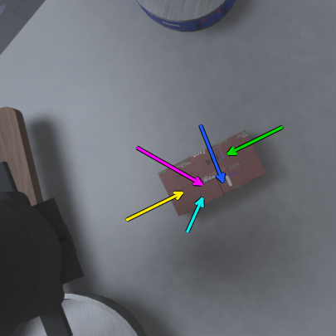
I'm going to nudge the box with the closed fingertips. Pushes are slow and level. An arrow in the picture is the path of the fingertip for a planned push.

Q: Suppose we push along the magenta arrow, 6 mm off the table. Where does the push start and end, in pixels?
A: From (137, 148) to (201, 184)

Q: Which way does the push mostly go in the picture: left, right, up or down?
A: right

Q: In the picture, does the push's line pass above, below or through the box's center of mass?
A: Below it

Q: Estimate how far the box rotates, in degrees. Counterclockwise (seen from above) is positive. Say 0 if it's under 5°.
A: 46
